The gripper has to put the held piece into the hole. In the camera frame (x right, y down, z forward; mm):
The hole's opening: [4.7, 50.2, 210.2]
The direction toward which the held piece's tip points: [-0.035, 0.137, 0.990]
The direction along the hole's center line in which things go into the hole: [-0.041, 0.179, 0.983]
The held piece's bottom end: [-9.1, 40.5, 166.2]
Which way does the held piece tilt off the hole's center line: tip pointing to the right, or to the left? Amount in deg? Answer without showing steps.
0.4° right
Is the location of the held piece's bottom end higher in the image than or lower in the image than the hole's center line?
higher
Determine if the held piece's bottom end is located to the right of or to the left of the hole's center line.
left
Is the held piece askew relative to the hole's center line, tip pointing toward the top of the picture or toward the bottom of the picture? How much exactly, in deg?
2.4° up
